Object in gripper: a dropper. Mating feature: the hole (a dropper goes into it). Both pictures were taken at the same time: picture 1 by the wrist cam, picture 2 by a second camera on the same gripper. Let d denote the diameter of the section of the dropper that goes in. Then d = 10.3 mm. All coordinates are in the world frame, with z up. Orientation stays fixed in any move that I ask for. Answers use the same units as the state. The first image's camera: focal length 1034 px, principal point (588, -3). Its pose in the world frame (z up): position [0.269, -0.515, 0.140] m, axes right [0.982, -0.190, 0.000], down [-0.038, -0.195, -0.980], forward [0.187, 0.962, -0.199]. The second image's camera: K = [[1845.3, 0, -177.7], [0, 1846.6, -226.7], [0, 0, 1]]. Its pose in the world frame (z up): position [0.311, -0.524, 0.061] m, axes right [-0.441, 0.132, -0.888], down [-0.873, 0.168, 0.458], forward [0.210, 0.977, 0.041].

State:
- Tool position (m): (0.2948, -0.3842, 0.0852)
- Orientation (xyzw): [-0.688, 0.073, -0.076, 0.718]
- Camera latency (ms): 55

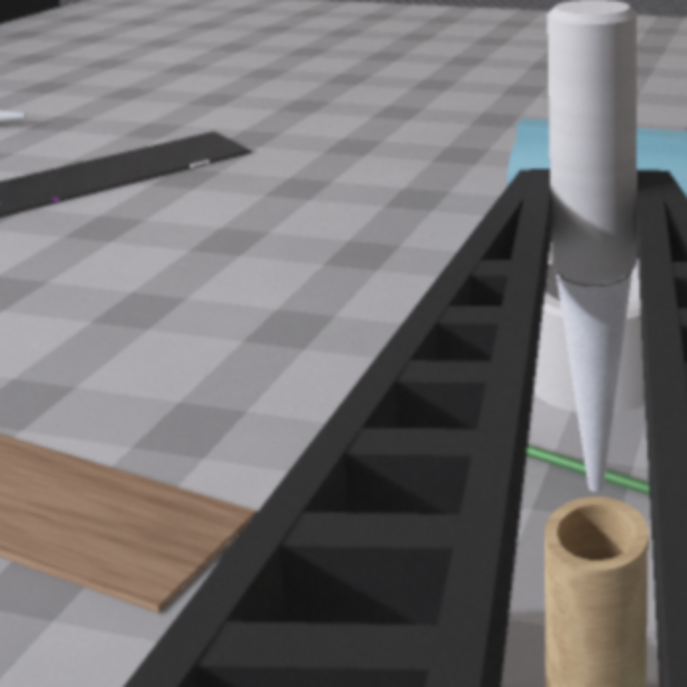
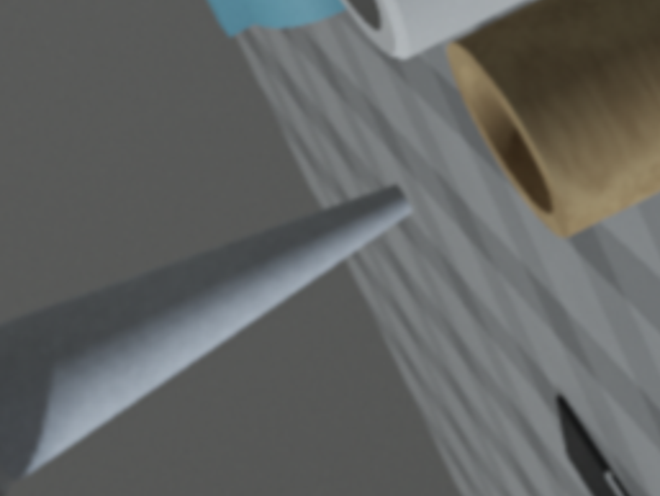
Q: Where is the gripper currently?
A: (0.2948, -0.3842, 0.0852)
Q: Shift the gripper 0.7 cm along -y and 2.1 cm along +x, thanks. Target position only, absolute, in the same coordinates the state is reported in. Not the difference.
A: (0.3158, -0.3912, 0.0852)
